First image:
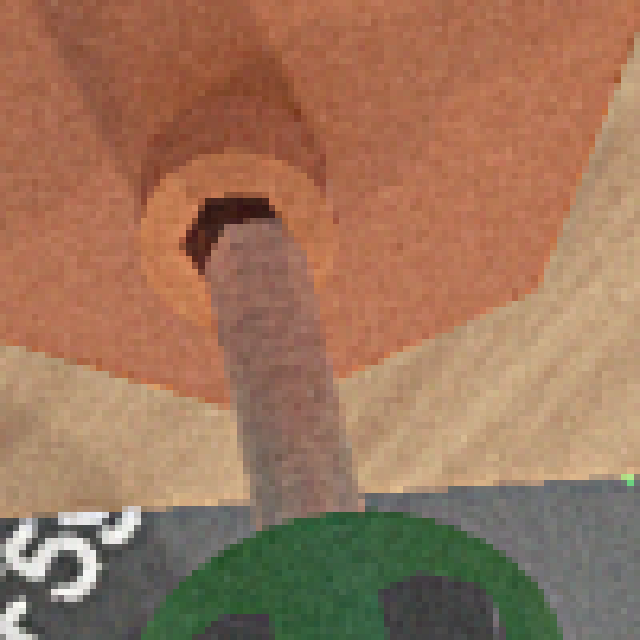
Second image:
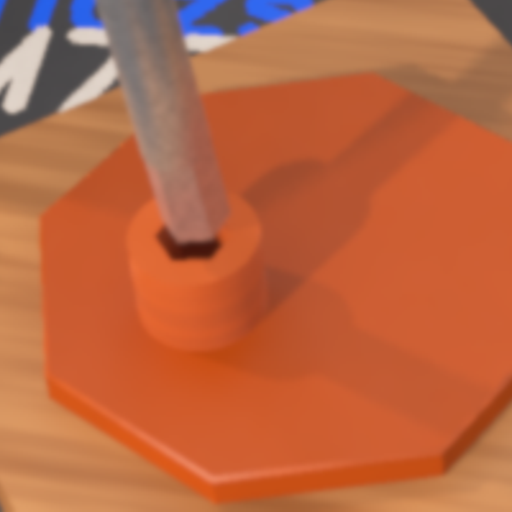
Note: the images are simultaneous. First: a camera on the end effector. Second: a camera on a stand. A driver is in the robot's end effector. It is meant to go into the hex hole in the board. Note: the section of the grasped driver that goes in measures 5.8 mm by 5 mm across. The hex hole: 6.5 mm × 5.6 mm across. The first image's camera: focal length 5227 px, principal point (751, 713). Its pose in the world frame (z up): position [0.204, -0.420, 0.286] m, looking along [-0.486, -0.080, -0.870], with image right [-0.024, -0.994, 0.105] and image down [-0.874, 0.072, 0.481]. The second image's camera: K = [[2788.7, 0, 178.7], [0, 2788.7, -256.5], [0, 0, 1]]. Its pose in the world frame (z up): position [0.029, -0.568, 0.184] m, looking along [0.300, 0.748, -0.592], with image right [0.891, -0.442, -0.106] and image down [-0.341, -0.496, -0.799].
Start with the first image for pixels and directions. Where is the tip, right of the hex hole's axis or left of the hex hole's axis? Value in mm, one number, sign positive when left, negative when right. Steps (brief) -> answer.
Tip at (254, 257), hex hole at (237, 242)
Gap along the axis ≈ 2.7 mm
Pushed straight in, it lands at (253, 238)
Its miss has a component of 16.4 px right
Scale that way ≈ 17.92 px/mm
Offset = 16.4 / 17.92 = 0.9 mm
Answer: -0.9
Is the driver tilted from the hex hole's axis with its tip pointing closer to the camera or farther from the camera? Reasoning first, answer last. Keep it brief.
Tip at (254, 257)
30 mm back along its center line: (317, 553)
If it were straight, that would be at (268, 497)
The difference has a component of 60.1 px farther from the camera
At about 17.59 px/mm, that's 60.1 / 17.59 = 3.4 mm
Its back end leans asin(3.4 / 30) = 7° that way, so its tip points closer to the camera
Answer: Closer
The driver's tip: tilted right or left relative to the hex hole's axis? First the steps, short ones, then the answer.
Tip at (254, 257)
30 mm back along its center line: (317, 553)
If it were straight, that would be at (268, 497)
The difference has a component of 46.5 px right
At about 19.76 px/mm, that's 46.5 / 19.76 = 2.4 mm
Its back end leans asin(2.4 / 30) = 5° that way, so its tip points left
Answer: Left
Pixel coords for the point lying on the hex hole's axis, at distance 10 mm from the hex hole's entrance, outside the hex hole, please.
(241, 316)
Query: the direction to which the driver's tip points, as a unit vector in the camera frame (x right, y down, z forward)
[-0.18, -0.57, 0.80]
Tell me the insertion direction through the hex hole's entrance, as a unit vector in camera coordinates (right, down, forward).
[-0.10, -0.48, 0.87]
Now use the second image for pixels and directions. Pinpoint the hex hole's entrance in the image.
(193, 234)
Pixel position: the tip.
(197, 218)
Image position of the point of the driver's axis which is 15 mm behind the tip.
(164, 102)
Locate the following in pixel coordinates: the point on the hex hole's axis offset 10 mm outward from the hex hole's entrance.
(180, 148)
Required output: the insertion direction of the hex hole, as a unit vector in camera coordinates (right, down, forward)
[0.11, 0.80, 0.59]
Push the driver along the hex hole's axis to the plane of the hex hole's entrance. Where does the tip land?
(200, 240)
